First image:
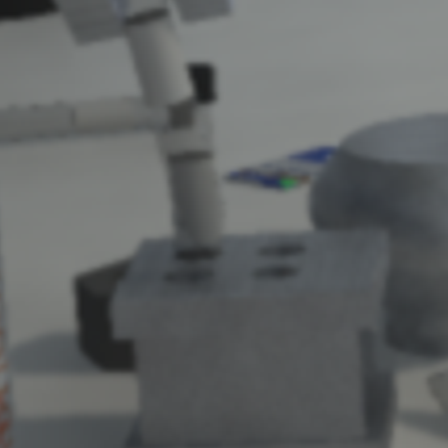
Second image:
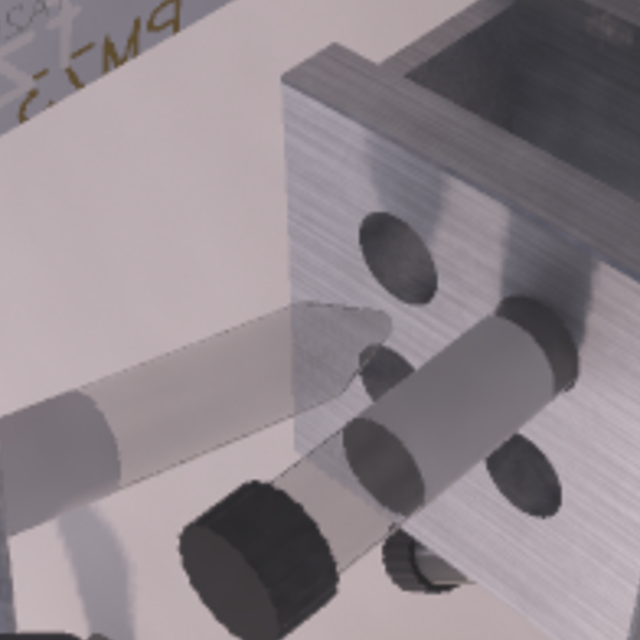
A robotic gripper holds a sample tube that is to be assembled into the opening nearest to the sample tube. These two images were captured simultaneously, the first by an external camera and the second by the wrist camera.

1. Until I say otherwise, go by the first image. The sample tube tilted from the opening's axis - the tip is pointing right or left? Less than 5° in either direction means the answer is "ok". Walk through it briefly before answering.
Tip at (213, 256)
30 mm back along its center line: (172, 110)
If it were straight, that would be at (202, 101)
The difference has a component of 30.2 px left
At about 5.36 px/mm, that's 30.2 / 5.36 = 5.6 mm
Its tail end leans asin(5.6 / 30) = 11° that way, so its tip points right
Final answer: right
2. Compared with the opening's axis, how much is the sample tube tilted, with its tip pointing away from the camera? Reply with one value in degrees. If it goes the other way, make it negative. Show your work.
If it were straight, the sample tube would be seen about 76° from end-on
It's seen about 71° from end-on
Its tail end leans 76 - 71 = 5° closer to the camera, so its tip points farther from the camera
Final answer: 5
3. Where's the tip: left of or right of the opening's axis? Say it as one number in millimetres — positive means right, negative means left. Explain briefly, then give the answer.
Tip at (213, 256), opening at (189, 276)
Gap along the axis ≈ 3.2 mm
Pushed straight in, it lands at (214, 273)
Its miss has a component of 25.6 px right
Scale that way ≈ 5.3 px/mm
Offset = 25.6 / 5.3 = 4.8 mm
Final answer: 4.8
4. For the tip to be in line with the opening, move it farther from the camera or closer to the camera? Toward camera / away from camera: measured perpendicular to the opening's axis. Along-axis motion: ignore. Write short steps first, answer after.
The first image: tip at (213, 256), opening at (189, 276)
The second image: tip at (384, 322), opening at (397, 259)
Let g be the gap along the axis, d the offset away from the first image's camera, and s the offset to the right in the first image
s ≈ 4.8 mm
In the first image it looks 3.3 mm out along the axis: 0.97 g + 0.25 d = 3.3
In the second image it looks 3.9 mm across the axis (down is positive): 0.71 d + 0.7 s = 3.9
Solving: g = 3.2 mm, d = 0.8 mm
Final answer: closer
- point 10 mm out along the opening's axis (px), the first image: (185, 224)
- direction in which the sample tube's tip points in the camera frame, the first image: [0.25, 0.93, 0.28]
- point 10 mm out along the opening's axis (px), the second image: (321, 314)
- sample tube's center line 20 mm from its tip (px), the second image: (209, 394)
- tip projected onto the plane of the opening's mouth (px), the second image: (407, 305)
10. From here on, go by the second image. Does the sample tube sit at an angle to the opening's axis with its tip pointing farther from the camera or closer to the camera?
farther
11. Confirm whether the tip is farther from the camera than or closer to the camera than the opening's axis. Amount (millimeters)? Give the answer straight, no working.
3.0 mm farther
